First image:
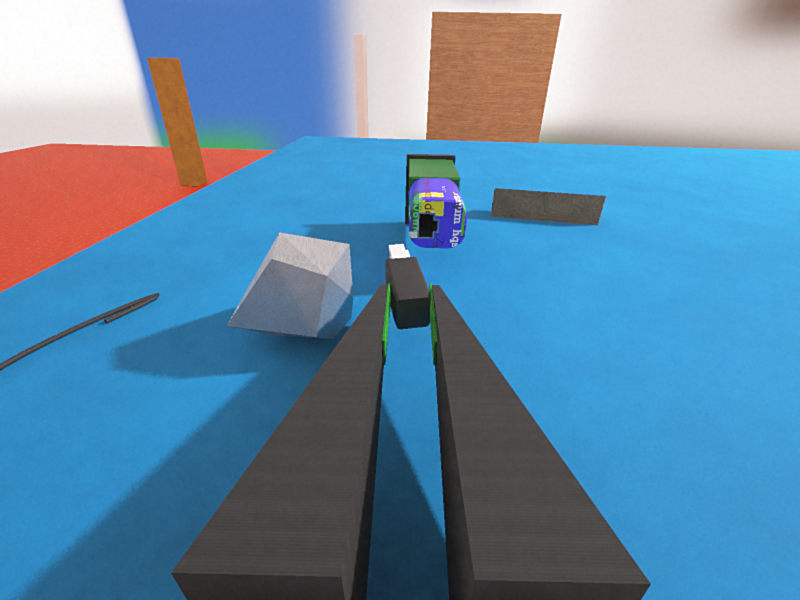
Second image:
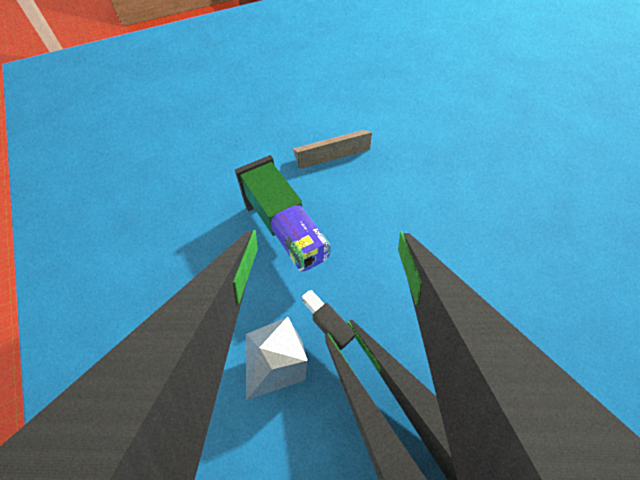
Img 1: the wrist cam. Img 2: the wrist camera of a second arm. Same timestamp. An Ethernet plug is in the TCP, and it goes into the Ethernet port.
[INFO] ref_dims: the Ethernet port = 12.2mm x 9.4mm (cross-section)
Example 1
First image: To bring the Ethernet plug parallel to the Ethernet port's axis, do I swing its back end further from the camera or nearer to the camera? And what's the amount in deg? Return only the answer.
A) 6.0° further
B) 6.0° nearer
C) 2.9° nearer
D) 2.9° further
B
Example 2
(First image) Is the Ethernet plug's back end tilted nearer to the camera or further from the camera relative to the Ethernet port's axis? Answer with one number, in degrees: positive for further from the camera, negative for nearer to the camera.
6.0
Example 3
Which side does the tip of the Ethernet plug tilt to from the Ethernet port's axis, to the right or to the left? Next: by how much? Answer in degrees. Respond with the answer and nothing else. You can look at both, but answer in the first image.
left, 10.3°
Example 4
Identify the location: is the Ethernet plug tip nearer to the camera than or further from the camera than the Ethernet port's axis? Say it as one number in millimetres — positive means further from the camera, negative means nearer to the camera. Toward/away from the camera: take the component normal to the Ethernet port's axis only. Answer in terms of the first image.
7
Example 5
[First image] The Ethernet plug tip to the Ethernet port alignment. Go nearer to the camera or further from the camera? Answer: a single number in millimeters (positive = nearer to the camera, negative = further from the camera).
7
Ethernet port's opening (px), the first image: (426, 225)
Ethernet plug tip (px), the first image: (396, 255)
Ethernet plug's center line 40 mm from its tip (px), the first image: (411, 306)
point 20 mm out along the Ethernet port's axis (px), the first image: (427, 240)
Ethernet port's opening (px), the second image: (308, 261)
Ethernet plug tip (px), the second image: (305, 296)
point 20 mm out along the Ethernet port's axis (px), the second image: (322, 281)
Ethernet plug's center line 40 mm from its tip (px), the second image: (343, 337)
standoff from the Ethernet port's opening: 20 mm
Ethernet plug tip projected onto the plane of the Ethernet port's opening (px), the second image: (292, 275)
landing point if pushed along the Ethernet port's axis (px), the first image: (397, 239)
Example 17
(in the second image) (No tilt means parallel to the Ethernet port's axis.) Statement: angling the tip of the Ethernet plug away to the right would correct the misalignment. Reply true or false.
true
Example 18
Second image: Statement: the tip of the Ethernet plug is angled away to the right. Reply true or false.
false
